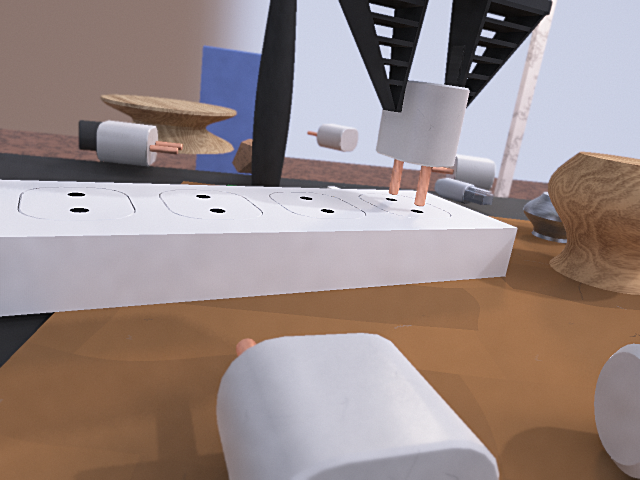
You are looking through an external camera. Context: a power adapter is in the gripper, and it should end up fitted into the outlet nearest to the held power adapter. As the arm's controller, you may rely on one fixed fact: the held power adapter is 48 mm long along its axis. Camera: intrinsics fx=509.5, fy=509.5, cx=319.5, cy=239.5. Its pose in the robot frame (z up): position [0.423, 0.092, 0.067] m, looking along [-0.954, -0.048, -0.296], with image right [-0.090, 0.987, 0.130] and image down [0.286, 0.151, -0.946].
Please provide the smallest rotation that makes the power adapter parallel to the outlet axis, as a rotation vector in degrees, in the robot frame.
[0, 0, 0]
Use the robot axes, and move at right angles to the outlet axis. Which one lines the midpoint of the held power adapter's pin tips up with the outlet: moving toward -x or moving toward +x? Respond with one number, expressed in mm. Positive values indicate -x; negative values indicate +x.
0.0
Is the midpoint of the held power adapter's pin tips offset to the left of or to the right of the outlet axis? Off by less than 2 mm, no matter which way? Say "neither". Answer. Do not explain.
neither
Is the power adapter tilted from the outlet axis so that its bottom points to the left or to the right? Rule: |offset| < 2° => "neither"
neither
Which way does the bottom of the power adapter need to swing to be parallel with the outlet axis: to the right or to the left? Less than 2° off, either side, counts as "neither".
neither
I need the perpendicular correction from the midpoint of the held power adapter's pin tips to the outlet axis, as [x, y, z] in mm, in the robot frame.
[0.0, -0.4, 0.0]
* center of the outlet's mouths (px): [403, 205]
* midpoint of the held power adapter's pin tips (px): [405, 199]
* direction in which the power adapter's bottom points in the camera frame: [-0.13, 0.95, 0.29]
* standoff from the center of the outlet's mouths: 2.6 mm
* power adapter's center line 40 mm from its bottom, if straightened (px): [423, 104]
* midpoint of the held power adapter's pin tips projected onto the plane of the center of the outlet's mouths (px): [404, 205]
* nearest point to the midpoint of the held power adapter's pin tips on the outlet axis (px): [404, 199]
